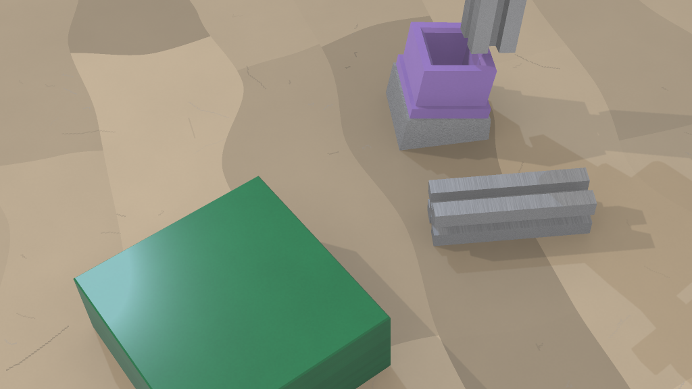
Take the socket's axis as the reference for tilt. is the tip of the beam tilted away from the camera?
no
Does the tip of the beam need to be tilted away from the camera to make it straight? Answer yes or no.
yes
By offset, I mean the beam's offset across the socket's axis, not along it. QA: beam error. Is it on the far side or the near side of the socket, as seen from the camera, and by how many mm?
Far side, 5.8 mm
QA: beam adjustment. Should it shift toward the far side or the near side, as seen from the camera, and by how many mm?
Near side, 5.8 mm
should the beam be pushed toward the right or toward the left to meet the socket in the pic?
toward the left
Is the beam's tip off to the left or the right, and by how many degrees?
The right, 4.8°
